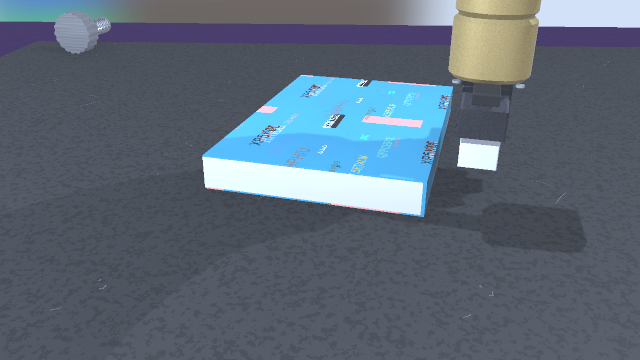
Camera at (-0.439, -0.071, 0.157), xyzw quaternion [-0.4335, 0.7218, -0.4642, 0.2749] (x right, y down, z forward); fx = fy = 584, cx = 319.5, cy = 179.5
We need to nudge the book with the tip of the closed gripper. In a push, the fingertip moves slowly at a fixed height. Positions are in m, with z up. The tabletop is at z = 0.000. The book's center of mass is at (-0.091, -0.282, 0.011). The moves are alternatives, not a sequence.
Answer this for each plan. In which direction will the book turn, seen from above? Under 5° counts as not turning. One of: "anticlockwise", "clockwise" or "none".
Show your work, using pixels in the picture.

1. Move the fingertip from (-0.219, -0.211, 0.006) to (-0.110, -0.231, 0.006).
Center of mass: (348, 129)
Path: (356, 235) to (297, 156)
Looking along the push, its line passes 0.047 m left of the center of mass.
Pushing on the left turns it clockwise.
Answer: clockwise

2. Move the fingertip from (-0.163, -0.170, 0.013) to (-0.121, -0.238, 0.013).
Center of mass: (348, 129)
Path: (240, 196) to (313, 150)
Looking along the push, its line passes 0.002 m right of the center of mass.
That leaves almost no lever to turn it.
Answer: none

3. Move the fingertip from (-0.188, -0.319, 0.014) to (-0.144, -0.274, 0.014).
Center of mass: (348, 129)
Path: (477, 162) to (378, 151)
Looking along the push, its line passes 0.044 m left of the center of mass.
Pushing on the left turns it clockwise.
Answer: clockwise

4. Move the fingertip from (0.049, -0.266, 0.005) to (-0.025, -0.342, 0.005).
Center of mass: (348, 129)
Path: (255, 92) to (368, 102)
Looking along the push, its line passes 0.089 m left of the center of mass.
Pushing on the left turns it clockwise.
Answer: clockwise

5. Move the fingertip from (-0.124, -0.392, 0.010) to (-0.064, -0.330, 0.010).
Center of mass: (348, 129)
Path: (492, 120) to (382, 111)
Looking along the push, its line passes 0.053 m right of the center of mass.
Pushing on the right turns it counterclockwise.
Answer: anticlockwise

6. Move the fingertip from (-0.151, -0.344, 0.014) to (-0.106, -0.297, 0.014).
Center of mass: (348, 129)
Path: (468, 138) to (377, 129)
The line of the push goes through the center of mass.
That leaves almost no lever to turn it.
Answer: none

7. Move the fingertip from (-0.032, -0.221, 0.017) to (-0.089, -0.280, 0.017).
Center of mass: (348, 129)
Path: (240, 111) to (344, 121)
The line of the push goes through the center of mass.
That leaves almost no lever to turn it.
Answer: none

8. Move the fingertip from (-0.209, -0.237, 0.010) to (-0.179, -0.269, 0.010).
Center of mass: (348, 129)
Path: (387, 209) to (404, 178)
Looking along the push, its line passes 0.056 m right of the center of mass.
Pushing on the right turns it counterclockwise.
Answer: anticlockwise
